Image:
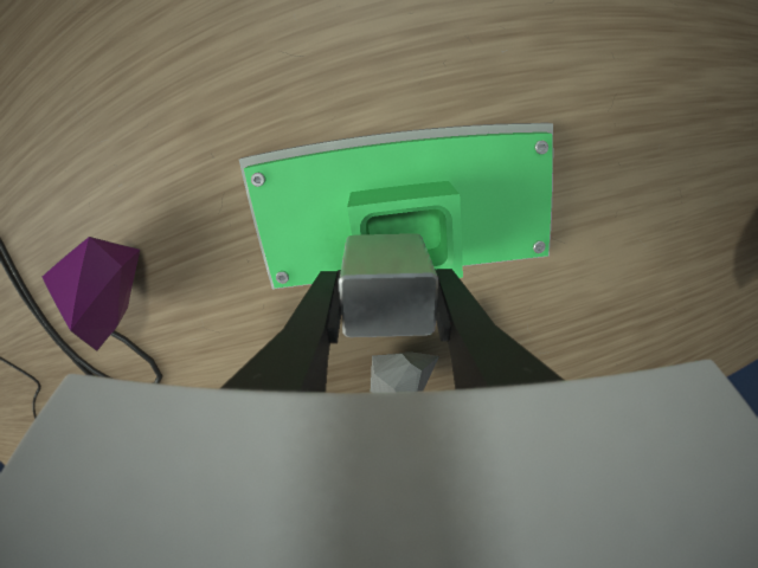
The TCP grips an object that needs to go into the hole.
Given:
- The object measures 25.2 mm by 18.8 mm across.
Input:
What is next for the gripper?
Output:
Swing the object's back end 2 degrees away from the viewer, pivoting on its leading end. Turn it 6 degrees anticlockwise, as seen from its back end. Shift the object 9.0 mm to the right. Then slide it straight in.
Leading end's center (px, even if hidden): (384, 260)
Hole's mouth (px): (408, 243)
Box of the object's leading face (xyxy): [347, 235, 420, 284]
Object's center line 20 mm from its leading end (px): (387, 287)
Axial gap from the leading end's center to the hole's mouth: 10.6 mm
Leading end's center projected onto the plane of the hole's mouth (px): (383, 247)
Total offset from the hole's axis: 9.0 mm
